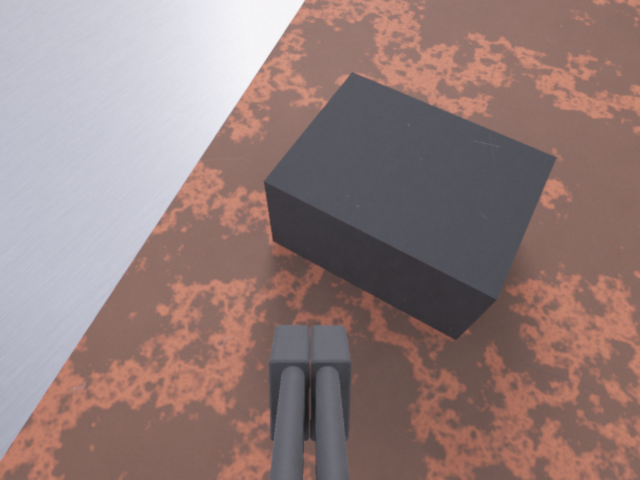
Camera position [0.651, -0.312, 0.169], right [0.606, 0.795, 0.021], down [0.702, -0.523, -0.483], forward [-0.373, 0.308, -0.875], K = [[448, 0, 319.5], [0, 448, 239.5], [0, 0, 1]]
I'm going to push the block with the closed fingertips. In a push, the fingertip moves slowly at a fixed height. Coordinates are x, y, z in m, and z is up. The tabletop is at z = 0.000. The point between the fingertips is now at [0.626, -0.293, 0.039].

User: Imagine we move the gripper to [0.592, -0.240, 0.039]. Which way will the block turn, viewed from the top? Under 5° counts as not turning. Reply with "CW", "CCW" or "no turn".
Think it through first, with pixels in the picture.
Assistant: The push goes from [310, 361] to [372, 194].
In the picture, it goes mostly up.
The center of mass is at [402, 202]. Projected to the push's height, it's at [411, 176].
The push's line passes left of the center of mass.
Pushing up, left of the center of mass, turns it clockwise.
Answer: CW
